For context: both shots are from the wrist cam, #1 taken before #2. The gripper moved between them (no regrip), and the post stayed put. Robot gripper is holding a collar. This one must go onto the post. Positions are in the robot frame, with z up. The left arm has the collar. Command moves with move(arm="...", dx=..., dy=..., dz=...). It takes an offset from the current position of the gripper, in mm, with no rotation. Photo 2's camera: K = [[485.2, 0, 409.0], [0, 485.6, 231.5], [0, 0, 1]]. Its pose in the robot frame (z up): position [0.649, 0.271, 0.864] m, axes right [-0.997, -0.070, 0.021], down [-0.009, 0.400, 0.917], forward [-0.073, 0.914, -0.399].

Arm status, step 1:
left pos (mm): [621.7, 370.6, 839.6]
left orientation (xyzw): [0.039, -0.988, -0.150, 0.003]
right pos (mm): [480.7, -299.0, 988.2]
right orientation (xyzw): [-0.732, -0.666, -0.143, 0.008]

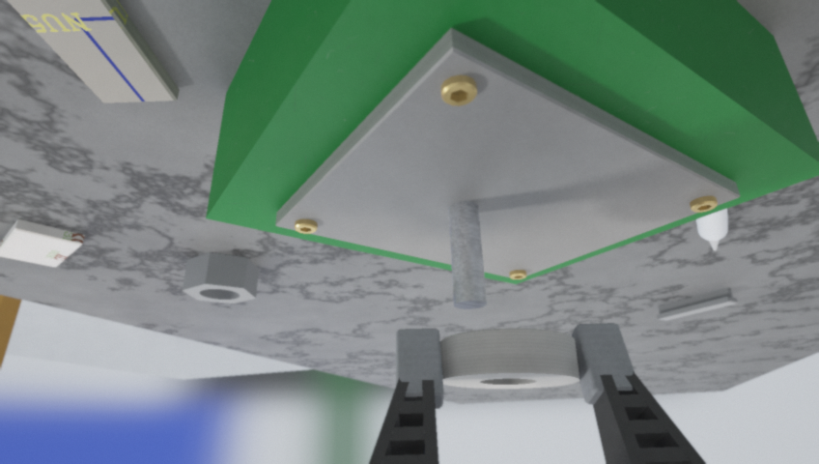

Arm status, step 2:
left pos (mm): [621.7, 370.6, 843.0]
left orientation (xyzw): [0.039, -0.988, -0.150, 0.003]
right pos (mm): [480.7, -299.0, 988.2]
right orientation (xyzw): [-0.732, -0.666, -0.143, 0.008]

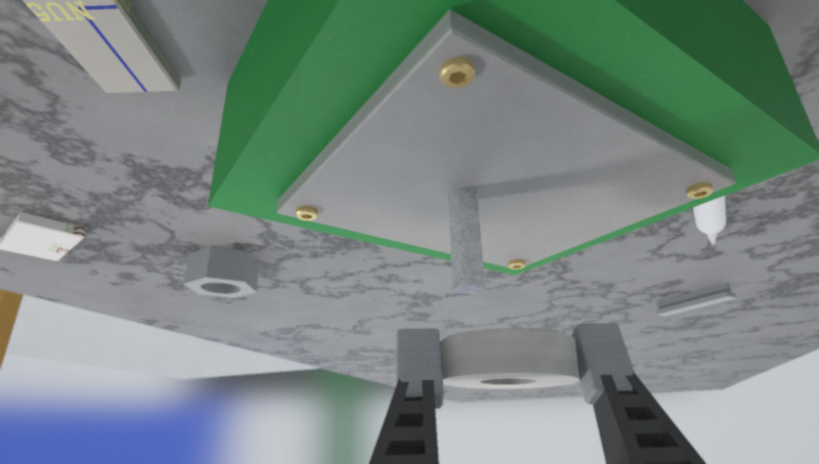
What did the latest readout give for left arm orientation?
[0.039, -0.988, -0.150, 0.003]
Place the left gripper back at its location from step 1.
move(arm="left", dx=0.0, dy=0.0, dz=-3.4)
